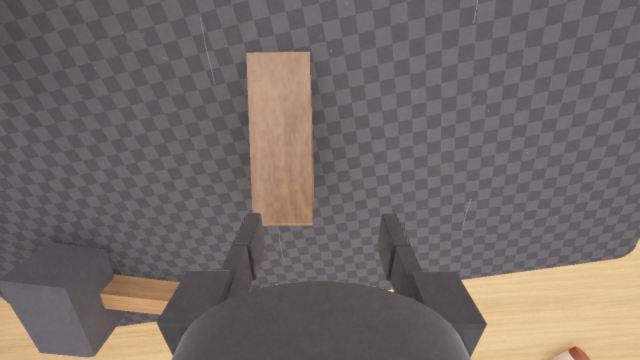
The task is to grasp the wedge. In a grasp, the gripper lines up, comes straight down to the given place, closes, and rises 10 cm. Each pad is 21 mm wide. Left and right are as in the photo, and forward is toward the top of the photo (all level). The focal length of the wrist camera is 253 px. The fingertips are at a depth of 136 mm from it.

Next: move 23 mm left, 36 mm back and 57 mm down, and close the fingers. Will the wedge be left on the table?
Yes

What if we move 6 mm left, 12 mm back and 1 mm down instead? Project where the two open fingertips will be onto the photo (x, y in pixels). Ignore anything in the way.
(256, 246) and (366, 247)

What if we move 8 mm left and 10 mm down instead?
(254, 219) and (362, 219)
